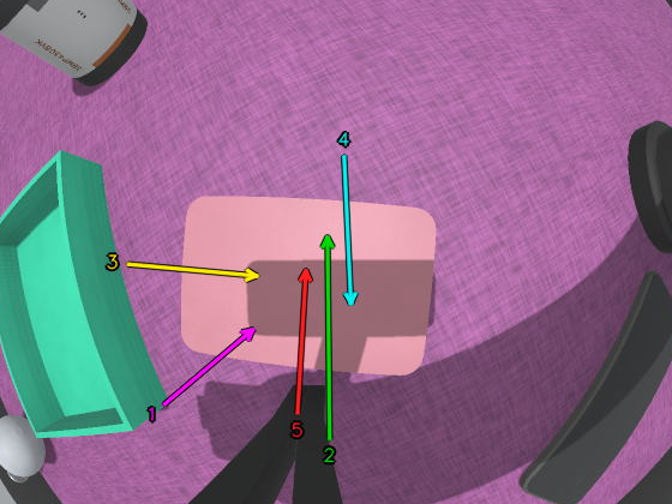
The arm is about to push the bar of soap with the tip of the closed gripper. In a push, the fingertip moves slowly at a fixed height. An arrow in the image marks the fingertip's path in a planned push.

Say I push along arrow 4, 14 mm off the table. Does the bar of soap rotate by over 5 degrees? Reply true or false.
true

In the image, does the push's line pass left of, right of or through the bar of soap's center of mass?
Right of it

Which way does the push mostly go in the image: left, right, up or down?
down

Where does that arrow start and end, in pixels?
From (344, 156) to (350, 303)
